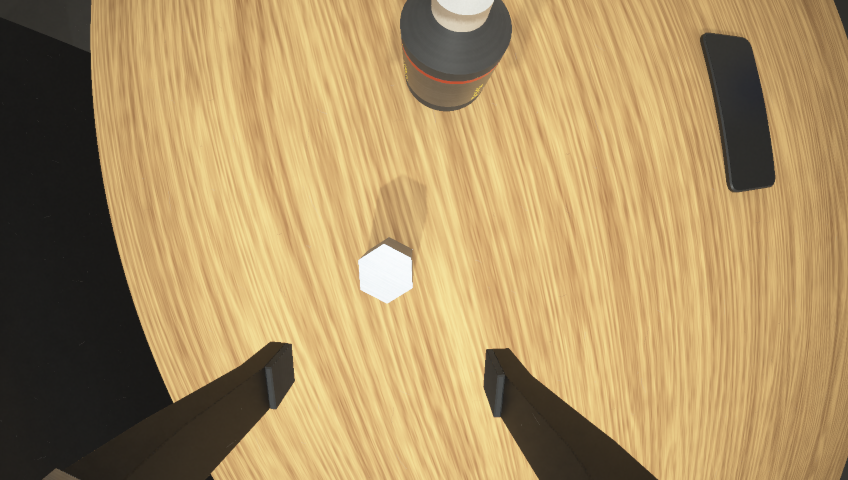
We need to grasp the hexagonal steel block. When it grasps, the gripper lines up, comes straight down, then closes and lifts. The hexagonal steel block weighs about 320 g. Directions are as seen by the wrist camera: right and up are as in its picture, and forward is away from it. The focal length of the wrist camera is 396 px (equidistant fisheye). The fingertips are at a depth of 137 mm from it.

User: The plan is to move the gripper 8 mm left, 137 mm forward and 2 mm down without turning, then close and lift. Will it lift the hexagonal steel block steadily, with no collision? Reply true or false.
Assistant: false
